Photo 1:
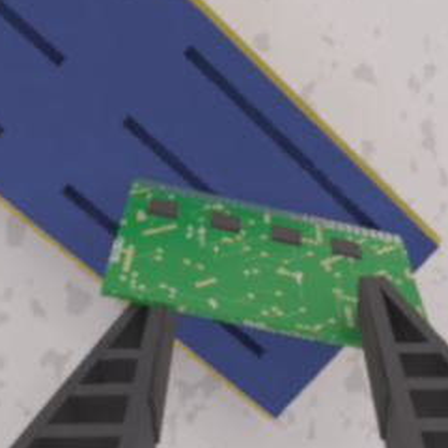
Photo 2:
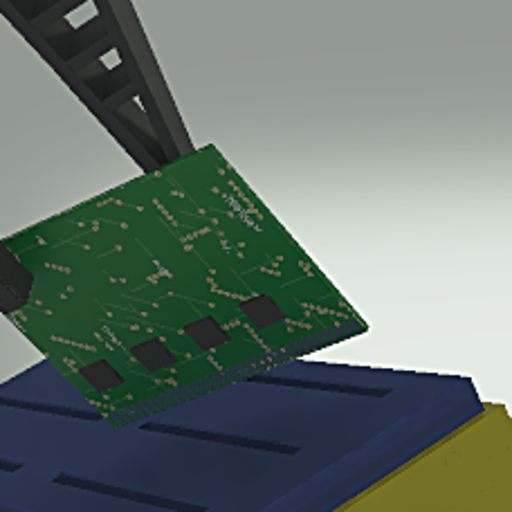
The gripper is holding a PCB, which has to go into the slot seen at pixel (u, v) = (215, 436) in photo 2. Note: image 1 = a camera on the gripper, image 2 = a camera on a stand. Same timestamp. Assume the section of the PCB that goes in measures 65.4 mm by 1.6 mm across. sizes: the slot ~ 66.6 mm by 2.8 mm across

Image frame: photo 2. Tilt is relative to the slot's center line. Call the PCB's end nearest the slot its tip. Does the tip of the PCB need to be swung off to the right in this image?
No.
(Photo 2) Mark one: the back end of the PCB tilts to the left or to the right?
left
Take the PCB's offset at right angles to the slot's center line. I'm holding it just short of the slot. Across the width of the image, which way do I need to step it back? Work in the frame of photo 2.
To the left.
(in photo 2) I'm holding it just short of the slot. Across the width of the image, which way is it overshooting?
To the right.
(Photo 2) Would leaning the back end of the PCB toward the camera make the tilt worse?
Yes
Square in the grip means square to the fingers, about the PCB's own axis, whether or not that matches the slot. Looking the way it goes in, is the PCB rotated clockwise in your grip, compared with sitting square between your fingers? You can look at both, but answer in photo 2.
Yes
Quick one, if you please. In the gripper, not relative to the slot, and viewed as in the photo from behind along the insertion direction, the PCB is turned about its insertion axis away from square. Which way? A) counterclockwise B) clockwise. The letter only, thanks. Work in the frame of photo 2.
B
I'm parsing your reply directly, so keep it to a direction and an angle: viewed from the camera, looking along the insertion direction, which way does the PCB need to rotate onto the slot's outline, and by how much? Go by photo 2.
clockwise 30.9°
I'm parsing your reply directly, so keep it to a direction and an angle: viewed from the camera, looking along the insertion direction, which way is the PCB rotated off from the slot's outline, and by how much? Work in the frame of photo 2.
counterclockwise 30.9°
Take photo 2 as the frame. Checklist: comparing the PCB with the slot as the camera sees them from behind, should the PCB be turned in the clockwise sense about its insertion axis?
Yes
